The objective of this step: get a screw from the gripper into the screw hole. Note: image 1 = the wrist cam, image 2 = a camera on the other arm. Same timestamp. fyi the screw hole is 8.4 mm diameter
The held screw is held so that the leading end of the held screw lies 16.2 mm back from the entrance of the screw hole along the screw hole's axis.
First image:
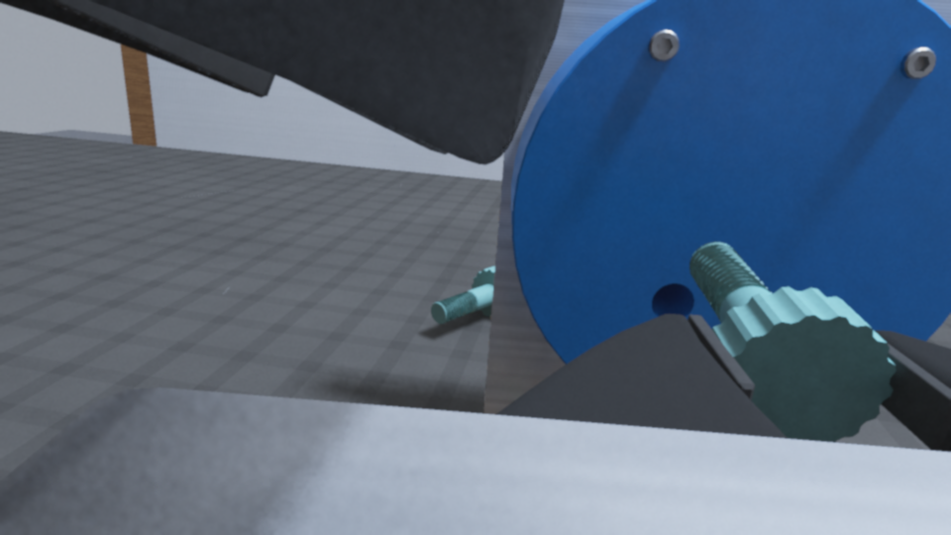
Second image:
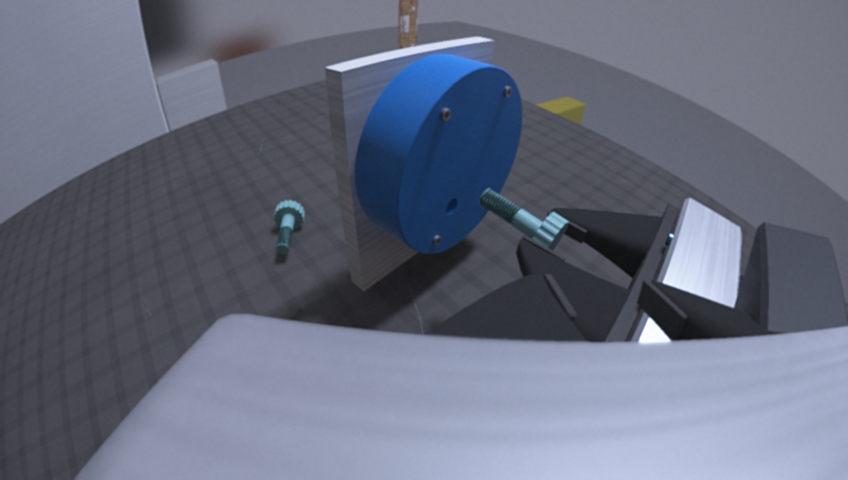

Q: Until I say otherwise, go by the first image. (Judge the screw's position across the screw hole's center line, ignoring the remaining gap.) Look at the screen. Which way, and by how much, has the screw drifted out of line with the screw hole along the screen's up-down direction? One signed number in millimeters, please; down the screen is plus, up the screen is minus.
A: -13.9 mm
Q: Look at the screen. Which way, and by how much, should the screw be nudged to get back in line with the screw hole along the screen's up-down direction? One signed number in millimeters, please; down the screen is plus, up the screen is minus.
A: +13.9 mm
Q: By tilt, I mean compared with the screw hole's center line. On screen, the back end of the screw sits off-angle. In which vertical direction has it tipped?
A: Down
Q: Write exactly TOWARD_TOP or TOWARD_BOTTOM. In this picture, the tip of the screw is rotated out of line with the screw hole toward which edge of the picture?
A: TOWARD_TOP
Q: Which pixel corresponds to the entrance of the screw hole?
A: [672, 302]
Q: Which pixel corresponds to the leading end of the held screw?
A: [712, 262]
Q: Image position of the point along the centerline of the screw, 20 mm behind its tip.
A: [757, 324]
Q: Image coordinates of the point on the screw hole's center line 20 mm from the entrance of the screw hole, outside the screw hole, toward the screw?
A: [704, 348]
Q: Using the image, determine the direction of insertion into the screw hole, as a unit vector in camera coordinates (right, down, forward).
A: [0.04, -0.33, 0.94]
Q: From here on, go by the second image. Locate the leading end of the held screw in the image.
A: [484, 196]
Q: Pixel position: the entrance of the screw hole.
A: [451, 206]
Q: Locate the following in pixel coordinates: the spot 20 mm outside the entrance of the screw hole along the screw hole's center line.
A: [487, 226]
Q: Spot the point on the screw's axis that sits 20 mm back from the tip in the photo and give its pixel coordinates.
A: [524, 222]
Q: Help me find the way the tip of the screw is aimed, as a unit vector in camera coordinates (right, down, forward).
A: [-0.73, -0.55, 0.40]
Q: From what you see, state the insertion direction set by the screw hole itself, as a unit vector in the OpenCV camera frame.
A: [-0.74, -0.47, 0.47]
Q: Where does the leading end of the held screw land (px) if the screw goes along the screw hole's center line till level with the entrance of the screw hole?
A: [453, 180]
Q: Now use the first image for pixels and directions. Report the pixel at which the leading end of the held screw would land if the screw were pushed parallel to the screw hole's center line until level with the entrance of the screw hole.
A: [684, 235]
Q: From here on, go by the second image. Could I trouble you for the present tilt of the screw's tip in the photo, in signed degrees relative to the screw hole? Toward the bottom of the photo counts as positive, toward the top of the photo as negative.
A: -5°
